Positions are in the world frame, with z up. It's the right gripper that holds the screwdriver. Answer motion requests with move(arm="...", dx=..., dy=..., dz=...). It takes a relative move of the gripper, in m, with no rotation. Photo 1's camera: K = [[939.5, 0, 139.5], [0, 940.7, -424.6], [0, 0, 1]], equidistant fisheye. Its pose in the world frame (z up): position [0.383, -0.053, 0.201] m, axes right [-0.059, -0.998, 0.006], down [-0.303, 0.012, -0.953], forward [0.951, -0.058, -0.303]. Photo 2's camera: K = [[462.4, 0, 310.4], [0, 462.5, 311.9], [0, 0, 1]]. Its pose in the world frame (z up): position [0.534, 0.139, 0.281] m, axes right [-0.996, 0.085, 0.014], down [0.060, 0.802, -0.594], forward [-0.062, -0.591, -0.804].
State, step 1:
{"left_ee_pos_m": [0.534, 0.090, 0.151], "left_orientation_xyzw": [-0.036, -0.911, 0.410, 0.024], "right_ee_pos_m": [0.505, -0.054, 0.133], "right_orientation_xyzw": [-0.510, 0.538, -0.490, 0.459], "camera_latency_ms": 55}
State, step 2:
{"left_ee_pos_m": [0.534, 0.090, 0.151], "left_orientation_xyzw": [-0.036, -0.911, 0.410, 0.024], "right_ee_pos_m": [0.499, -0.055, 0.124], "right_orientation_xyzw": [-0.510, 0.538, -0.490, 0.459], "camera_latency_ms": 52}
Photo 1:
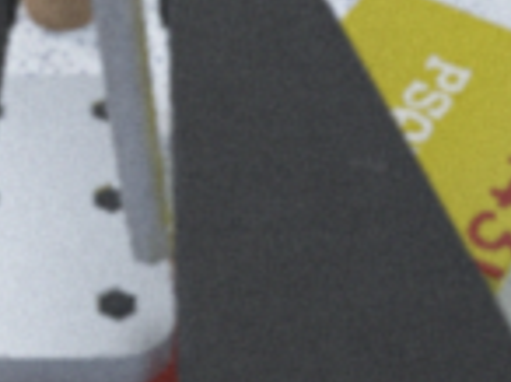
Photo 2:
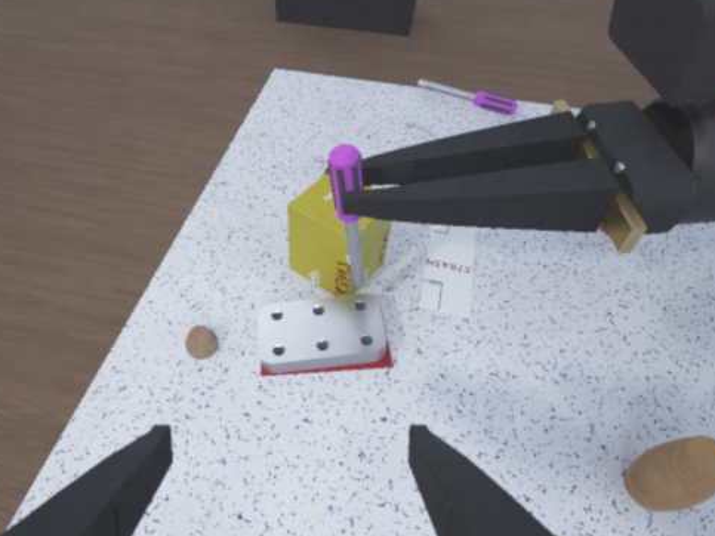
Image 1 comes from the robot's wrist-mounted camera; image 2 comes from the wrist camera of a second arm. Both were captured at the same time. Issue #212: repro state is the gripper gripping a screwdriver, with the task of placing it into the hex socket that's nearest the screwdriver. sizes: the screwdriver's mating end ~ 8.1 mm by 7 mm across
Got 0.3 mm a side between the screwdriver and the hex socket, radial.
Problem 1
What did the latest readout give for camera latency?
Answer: 52 ms

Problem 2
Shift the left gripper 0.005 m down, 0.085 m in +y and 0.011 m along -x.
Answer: move(arm="left", dx=-0.011, dy=0.085, dz=-0.005)

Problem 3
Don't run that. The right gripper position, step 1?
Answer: [0.505, -0.054, 0.133]
